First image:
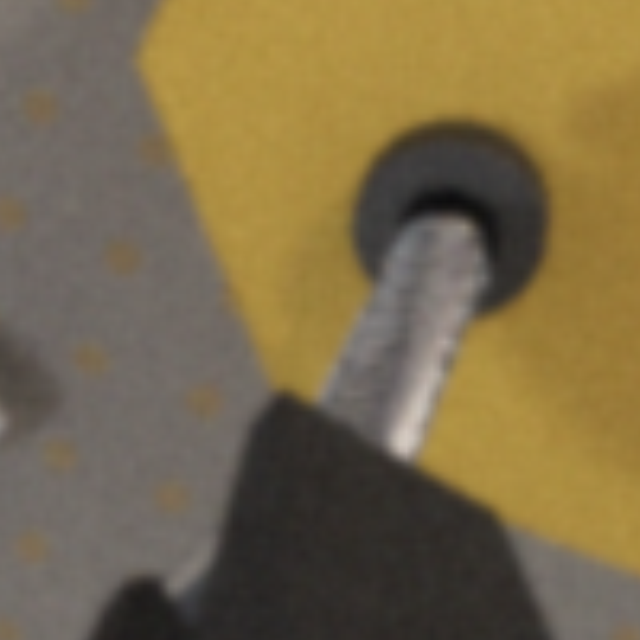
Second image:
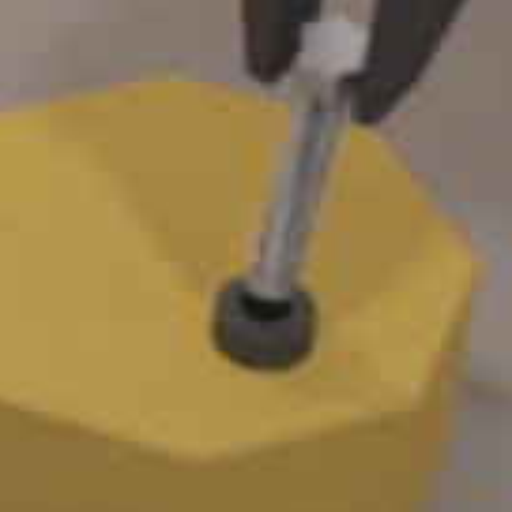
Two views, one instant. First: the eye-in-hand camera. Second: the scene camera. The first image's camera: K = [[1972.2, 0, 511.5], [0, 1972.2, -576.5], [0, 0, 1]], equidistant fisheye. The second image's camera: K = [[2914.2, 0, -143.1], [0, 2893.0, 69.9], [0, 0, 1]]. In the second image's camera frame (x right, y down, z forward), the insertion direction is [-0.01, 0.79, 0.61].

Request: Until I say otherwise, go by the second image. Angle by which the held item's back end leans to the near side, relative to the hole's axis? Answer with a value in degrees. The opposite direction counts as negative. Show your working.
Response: Tip at (270, 282)
50 mm back along its center line: (335, 57)
If it were straight, that would be at (302, 33)
The difference has a component of 16.8 px to the near side
At about 3.96 px/mm, that's 16.8 / 3.96 = 4.2 mm
Its back end leans asin(4.2 / 50) = 5° that way, so its tip points to the far side
Final answer: 5
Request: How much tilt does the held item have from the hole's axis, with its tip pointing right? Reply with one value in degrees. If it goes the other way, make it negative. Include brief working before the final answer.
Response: Tip at (270, 282)
50 mm back along its center line: (335, 57)
If it were straight, that would be at (302, 33)
The difference has a component of 35.7 px right
At about 6.81 px/mm, that's 35.7 / 6.81 = 5.2 mm
Its back end leans asin(5.2 / 50) = 6° that way, so its tip points left
Final answer: -6
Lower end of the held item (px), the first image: (441, 258)
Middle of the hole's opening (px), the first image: (448, 234)
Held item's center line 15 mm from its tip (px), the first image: (405, 340)
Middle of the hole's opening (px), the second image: (266, 305)
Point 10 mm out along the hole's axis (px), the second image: (271, 258)
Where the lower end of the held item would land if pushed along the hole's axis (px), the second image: (267, 306)
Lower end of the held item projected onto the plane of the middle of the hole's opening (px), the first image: (446, 237)
